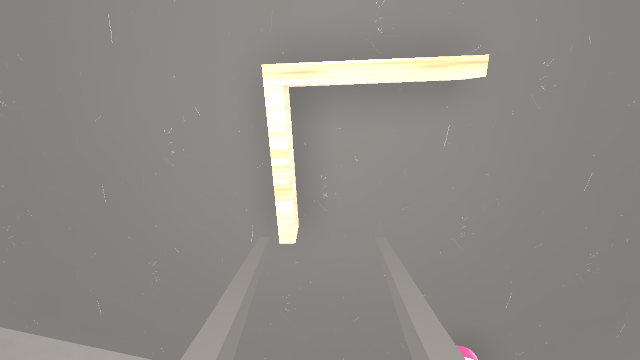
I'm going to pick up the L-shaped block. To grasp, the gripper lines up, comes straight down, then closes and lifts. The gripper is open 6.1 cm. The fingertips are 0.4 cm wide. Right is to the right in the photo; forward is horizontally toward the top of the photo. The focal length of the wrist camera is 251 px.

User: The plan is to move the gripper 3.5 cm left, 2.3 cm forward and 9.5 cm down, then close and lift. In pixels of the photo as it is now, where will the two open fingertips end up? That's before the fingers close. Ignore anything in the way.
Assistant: (251, 162) and (317, 161)

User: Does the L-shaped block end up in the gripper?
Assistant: Yes
